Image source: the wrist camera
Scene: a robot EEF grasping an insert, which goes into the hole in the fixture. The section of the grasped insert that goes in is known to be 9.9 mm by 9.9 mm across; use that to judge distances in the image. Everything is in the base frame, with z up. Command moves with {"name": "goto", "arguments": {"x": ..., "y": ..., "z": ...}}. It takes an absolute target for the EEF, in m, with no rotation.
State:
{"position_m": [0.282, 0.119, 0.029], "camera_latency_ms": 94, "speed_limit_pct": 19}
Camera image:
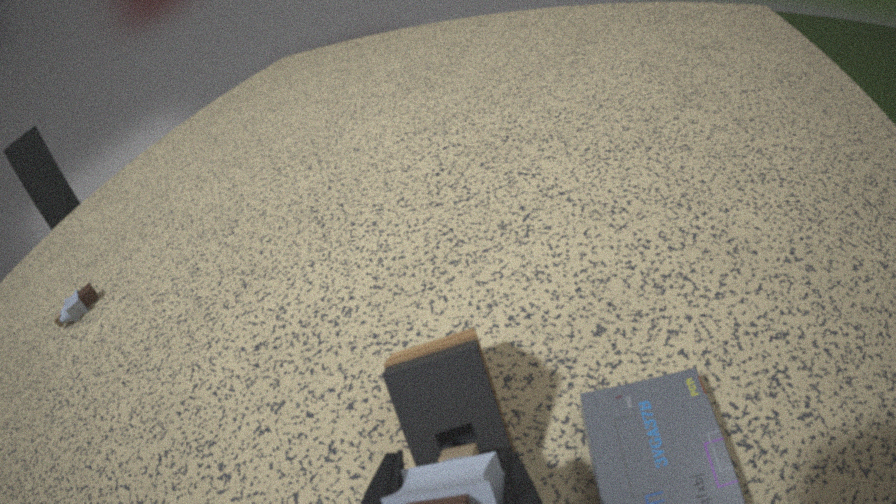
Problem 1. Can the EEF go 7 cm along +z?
{"name": "goto", "arguments": {"x": 0.282, "y": 0.119, "z": 0.099}}
